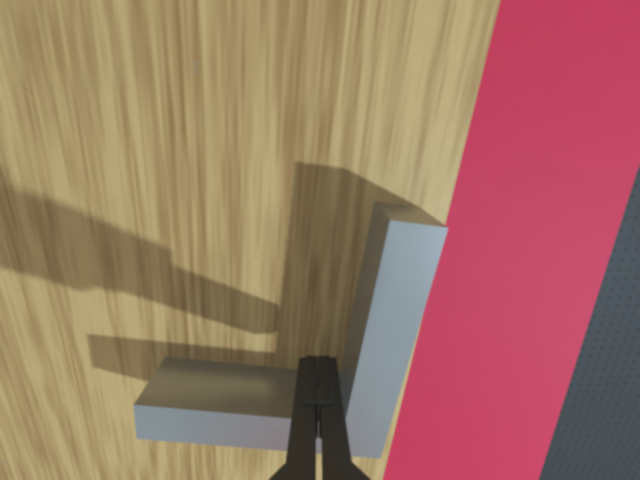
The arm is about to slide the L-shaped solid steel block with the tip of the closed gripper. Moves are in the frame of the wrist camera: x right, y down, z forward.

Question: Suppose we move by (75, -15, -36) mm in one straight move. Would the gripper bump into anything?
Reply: Yes

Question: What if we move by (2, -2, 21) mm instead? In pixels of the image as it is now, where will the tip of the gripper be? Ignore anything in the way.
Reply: (321, 351)
